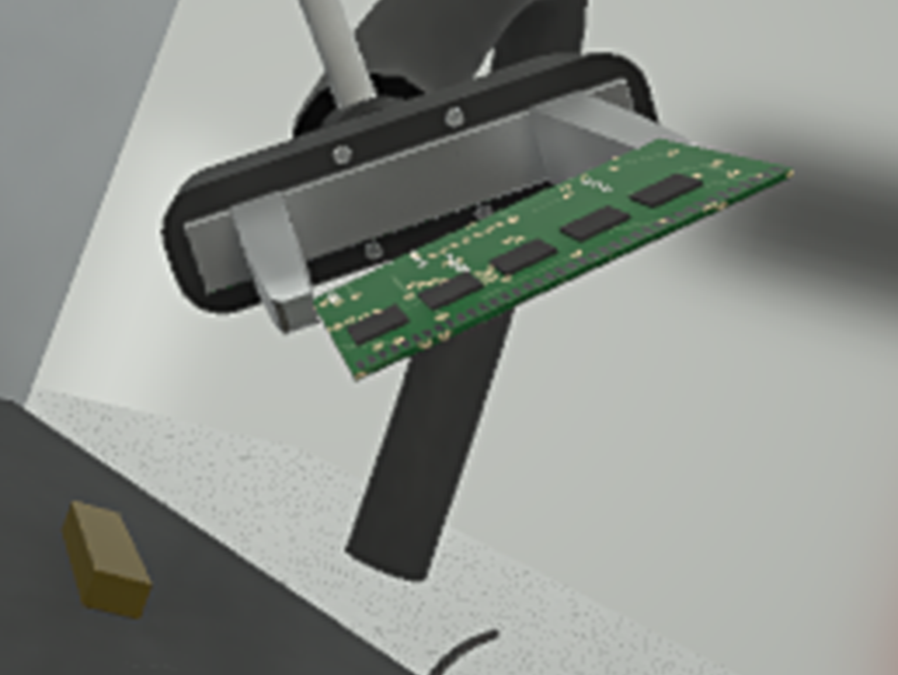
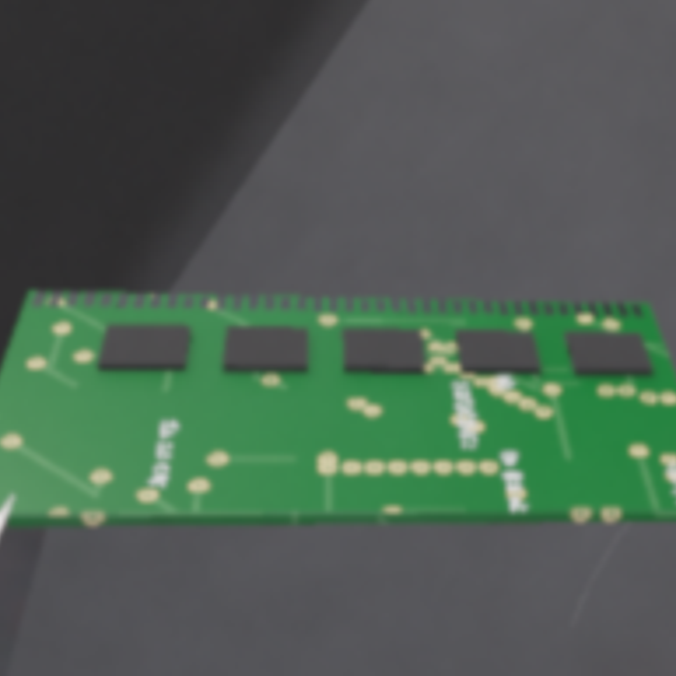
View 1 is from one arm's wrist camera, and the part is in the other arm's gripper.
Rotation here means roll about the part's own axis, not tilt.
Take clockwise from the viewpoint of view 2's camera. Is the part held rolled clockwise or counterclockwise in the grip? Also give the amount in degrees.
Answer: Clockwise, 5°
